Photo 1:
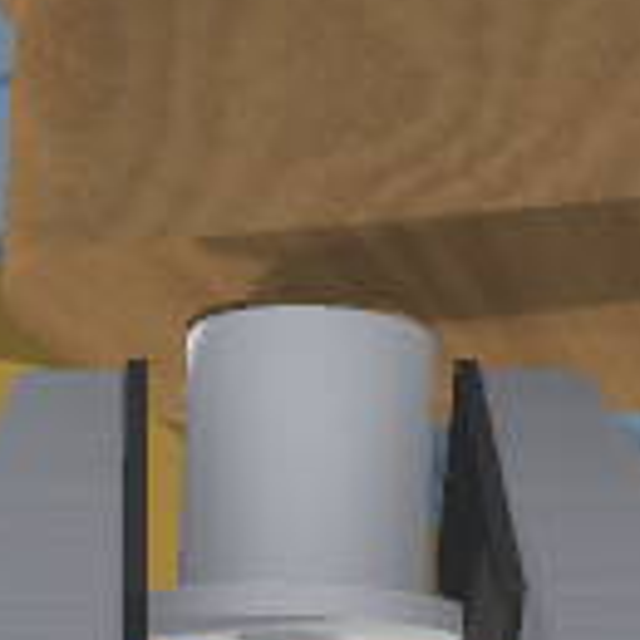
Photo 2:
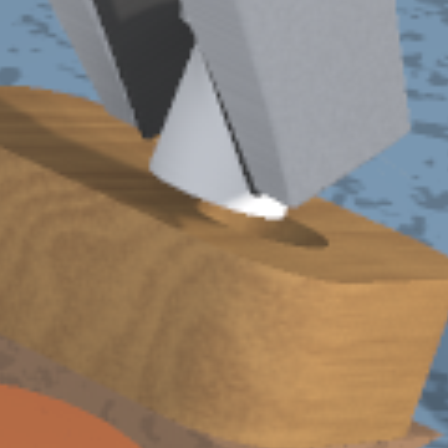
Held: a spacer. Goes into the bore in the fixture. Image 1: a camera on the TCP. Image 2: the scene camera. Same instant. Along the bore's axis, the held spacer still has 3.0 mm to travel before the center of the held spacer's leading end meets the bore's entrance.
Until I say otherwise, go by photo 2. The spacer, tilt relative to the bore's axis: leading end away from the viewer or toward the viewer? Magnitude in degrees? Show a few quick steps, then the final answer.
If it were straight, the spacer would be seen about 79° from end-on
It's seen about 80° from end-on
Its tail end leans 80 - 79 = 1° away from the viewer, so its leading end points toward the viewer
Final answer: toward, 1°
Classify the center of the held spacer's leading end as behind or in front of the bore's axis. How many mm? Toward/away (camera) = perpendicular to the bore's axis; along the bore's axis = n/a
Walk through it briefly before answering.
Photo 2: leading end at x=216, y=190, bore at x=258, y=221
Photo 1: leading end at x=311, y=340, bore at x=304, y=333
Let g be the gap along the axis, d the offset away from photo 2's camera, and s the offset to the right in photo 2
s ≈ -5.8 mm
In photo 2 it looks 1.9 mm out along the axis: 0.98 g + 0.2 d = 1.9
In photo 1 it looks 0.5 mm across the axis (right is positive): 0.71 d - 0.7 s = 0.5
Solving: g = 3.0 mm, d = -5.0 mm
Final answer: in front, 5.0 mm
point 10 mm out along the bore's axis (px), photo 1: x=301, y=470
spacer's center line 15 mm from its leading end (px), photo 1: x=303, y=560
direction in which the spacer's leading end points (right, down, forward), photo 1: [0.05, -0.98, 0.19]
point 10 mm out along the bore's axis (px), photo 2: x=285, y=143
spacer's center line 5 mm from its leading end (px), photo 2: x=231, y=151
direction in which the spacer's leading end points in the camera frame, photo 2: [-0.30, 0.93, 0.23]
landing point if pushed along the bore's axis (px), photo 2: x=208, y=214
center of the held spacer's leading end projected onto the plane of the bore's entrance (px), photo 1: x=311, y=298
